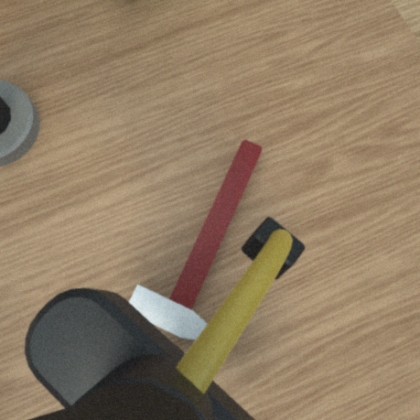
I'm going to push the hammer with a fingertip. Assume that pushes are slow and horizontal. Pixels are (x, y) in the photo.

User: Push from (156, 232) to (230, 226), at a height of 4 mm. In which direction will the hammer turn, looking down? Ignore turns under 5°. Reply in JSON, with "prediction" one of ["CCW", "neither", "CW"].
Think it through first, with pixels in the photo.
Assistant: In the photo, it goes mostly right.
The center of mass is at (176, 304).
The push's line passes above the center of mass.
Pushing right, above the center of mass, turns it clockwise.
Answer: {"prediction": "CW"}
